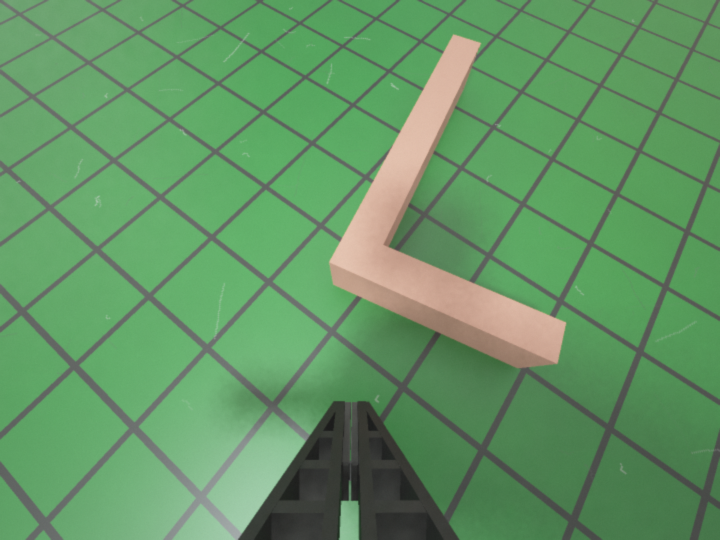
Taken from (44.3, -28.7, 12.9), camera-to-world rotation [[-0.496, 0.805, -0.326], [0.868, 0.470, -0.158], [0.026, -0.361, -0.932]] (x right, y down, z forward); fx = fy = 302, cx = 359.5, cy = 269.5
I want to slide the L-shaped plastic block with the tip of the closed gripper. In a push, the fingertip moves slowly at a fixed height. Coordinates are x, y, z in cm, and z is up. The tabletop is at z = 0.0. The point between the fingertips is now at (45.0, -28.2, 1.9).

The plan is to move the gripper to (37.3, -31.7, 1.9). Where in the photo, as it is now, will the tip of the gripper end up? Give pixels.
(372, 197)

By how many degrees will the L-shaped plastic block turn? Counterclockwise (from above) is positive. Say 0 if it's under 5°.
-12
